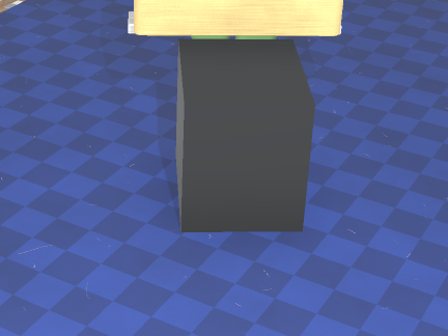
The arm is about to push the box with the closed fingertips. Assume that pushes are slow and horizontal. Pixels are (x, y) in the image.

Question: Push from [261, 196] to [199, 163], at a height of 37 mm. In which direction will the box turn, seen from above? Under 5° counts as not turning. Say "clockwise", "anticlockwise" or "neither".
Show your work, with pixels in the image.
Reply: In the image, it goes mostly left.
The center of mass is at [238, 132]. Projected to the push's height, it's at [238, 138].
The push's line passes below the center of mass.
Pushing left, below the center of mass, turns it clockwise.
Answer: clockwise
